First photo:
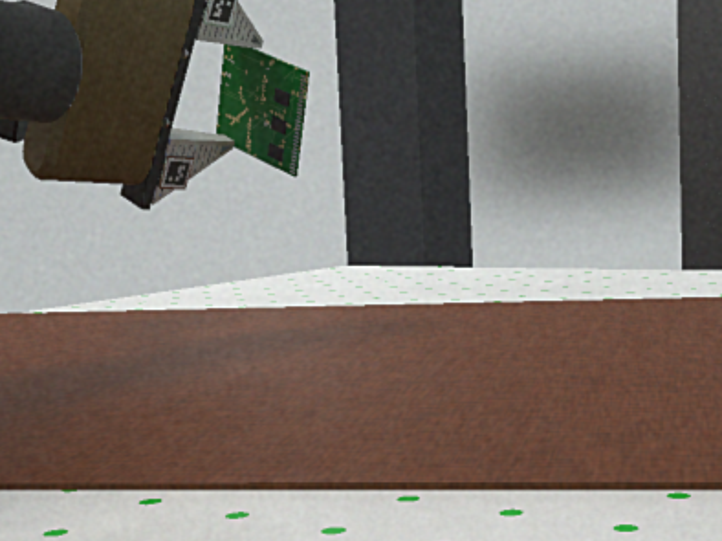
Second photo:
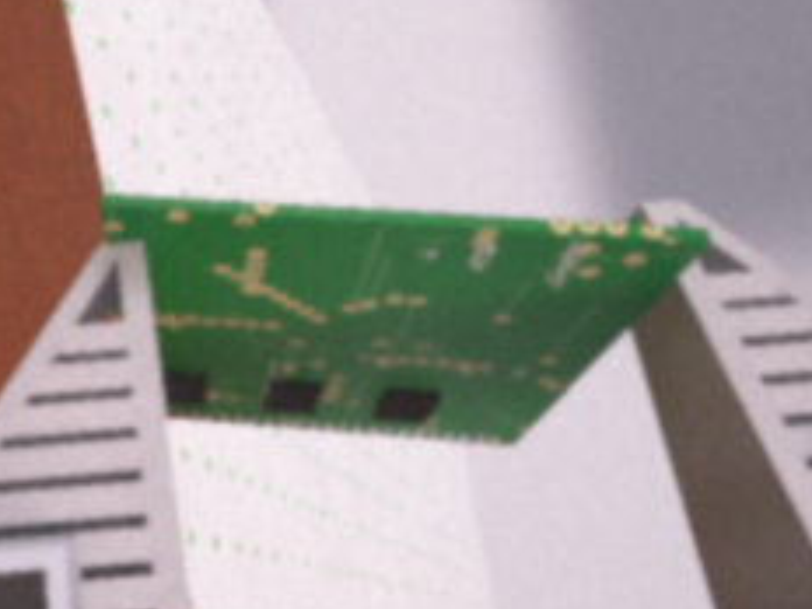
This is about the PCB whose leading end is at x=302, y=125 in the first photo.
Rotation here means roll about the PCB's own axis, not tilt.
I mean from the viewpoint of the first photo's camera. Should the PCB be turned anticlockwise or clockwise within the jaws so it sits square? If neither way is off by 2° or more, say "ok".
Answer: clockwise
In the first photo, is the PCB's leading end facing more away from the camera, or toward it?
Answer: toward
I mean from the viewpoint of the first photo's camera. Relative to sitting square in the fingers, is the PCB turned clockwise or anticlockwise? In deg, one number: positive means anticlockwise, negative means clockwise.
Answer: 10.5
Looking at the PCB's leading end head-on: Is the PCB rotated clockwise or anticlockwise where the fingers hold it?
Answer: anticlockwise
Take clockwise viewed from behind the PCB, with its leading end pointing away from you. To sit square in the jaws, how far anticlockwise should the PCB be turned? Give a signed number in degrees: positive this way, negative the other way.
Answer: 10.5
